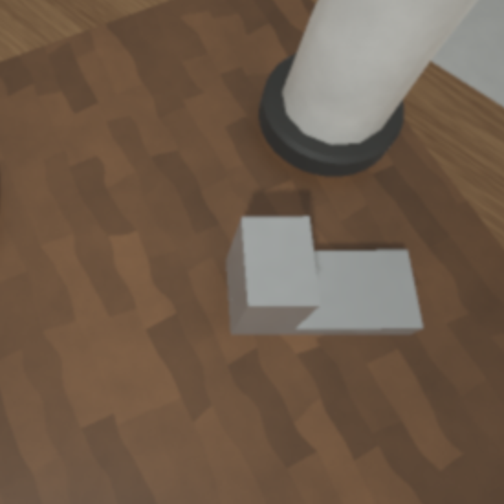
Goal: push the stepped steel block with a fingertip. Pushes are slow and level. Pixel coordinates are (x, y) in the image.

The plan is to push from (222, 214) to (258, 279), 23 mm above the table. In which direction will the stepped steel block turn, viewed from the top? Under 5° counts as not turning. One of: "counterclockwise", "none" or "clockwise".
counterclockwise
